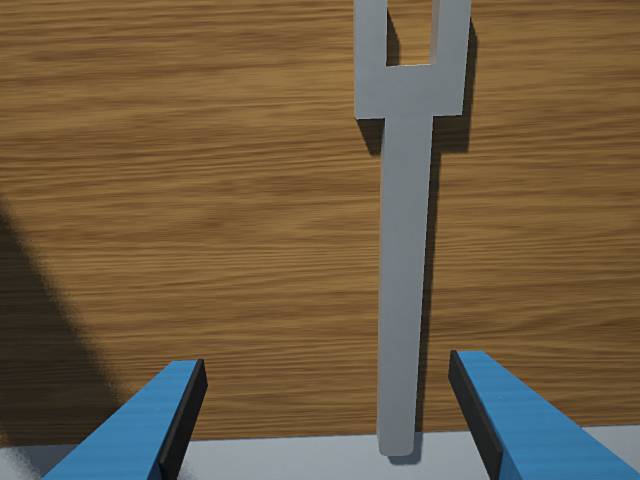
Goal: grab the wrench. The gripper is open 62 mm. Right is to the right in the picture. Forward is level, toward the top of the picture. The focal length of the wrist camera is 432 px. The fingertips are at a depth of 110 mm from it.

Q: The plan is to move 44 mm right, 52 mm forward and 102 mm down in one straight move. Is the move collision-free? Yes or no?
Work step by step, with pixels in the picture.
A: Path of the gripper's tip: [327, 367] to [425, 113]
Height above the table: 122 mm to 21 mm
Nothing is in the way.
Answer: Yes

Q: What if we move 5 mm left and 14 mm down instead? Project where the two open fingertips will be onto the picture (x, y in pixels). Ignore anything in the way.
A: [199, 339] and [417, 331]

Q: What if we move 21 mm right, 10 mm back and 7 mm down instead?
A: [291, 381] and [512, 374]

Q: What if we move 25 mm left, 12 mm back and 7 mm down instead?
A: [127, 391] and [348, 384]

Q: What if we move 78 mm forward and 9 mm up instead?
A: [146, 31] and [518, 17]

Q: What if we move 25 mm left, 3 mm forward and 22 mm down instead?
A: [138, 314] and [345, 307]

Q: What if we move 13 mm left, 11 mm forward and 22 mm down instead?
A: [177, 291] and [388, 284]

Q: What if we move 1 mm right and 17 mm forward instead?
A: [201, 313] and [459, 304]

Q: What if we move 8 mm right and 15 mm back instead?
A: [241, 417] and [472, 409]
